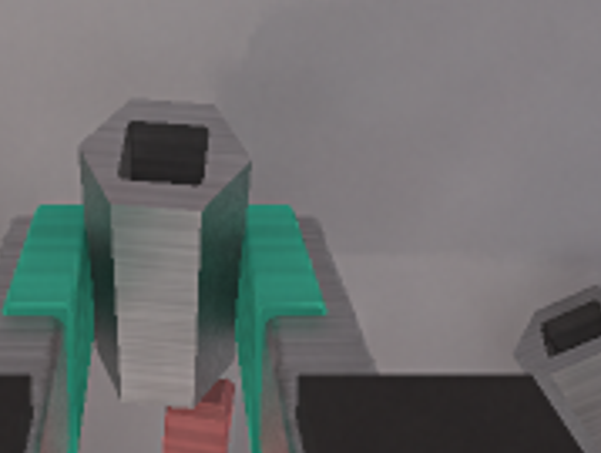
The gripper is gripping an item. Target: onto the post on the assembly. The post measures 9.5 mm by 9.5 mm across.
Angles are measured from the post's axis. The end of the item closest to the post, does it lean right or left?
It leans right.

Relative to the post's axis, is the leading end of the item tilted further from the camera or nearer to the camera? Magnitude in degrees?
20.0° further

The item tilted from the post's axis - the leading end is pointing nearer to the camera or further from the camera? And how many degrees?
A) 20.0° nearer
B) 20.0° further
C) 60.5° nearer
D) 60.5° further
B

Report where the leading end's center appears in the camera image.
[164, 355]

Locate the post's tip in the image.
[202, 389]

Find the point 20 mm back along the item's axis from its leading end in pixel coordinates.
[164, 269]

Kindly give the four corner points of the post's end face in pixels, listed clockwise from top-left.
[180, 370], [231, 377], [225, 408], [172, 400]

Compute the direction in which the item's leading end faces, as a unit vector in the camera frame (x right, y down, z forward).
[0.00, 0.64, 0.77]

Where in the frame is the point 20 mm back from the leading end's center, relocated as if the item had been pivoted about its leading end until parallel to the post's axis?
[173, 236]

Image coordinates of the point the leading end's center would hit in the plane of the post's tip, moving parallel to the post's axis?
[162, 384]
